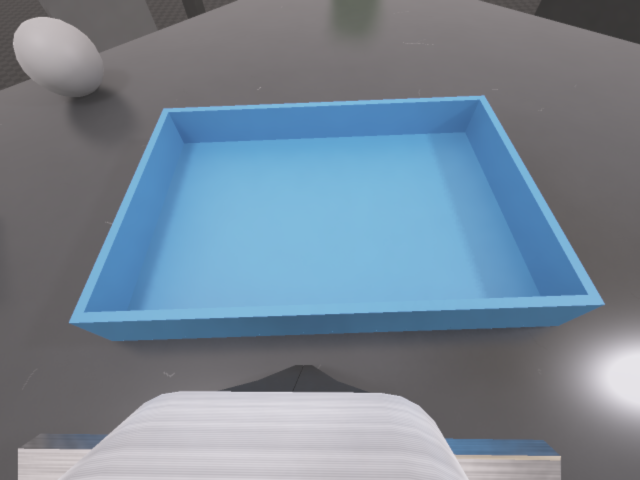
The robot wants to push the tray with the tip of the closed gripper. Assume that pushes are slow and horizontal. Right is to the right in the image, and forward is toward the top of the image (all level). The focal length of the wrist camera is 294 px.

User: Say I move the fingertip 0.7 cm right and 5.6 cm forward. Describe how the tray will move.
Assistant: It slides along with almost no turn.
